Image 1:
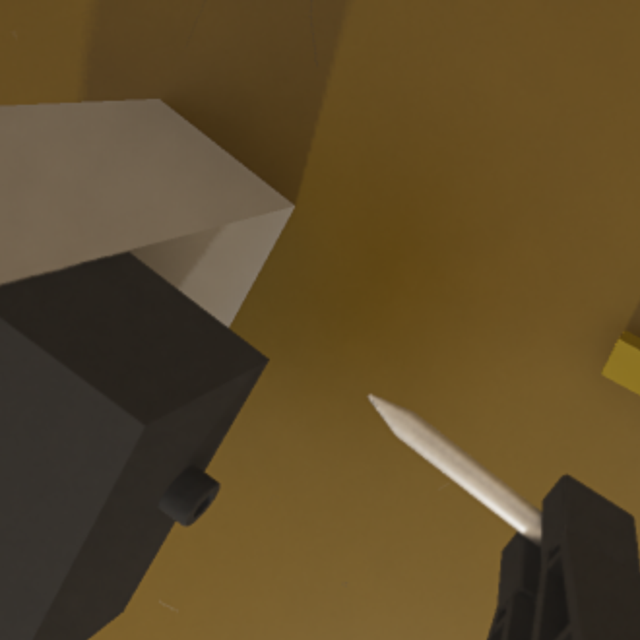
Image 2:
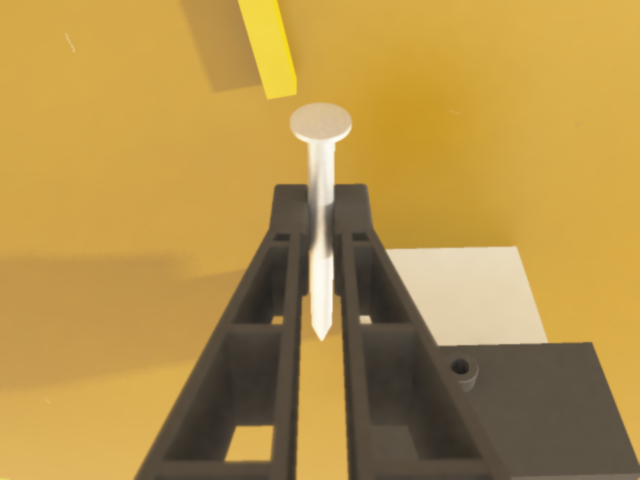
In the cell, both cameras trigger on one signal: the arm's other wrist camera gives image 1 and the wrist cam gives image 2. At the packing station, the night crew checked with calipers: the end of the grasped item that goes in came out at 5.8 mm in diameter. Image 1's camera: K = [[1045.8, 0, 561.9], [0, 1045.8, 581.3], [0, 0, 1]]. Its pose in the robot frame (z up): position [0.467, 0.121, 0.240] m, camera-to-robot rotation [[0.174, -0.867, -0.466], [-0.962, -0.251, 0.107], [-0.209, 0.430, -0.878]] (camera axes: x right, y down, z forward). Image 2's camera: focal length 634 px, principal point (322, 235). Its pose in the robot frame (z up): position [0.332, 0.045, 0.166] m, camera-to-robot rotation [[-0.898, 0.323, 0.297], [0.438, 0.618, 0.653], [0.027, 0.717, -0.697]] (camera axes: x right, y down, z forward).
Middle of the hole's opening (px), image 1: (203, 505)
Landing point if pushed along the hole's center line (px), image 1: (300, 342)
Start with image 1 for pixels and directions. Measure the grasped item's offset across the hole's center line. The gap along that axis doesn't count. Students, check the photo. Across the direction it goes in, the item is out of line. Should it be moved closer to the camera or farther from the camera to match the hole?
Farther
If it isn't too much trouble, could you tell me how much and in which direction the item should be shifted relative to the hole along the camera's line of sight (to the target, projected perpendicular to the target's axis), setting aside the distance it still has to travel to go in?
22.9 mm away from the camera
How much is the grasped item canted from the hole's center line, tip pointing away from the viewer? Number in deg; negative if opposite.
1
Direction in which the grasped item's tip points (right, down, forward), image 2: [0.00, 0.69, 0.73]
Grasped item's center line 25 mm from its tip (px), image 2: (321, 286)
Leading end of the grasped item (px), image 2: (321, 339)
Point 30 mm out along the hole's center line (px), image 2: (476, 308)
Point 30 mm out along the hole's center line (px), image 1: (320, 592)
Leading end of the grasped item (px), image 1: (369, 395)
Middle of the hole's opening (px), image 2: (459, 366)
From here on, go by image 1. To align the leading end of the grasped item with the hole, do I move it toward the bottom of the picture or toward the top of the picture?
Down
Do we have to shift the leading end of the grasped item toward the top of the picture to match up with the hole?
No
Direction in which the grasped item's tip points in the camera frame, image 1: [-0.79, -0.61, -0.10]
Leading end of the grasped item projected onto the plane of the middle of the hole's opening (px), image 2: (321, 369)
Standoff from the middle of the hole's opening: 16.2 mm
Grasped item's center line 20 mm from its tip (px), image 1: (452, 460)
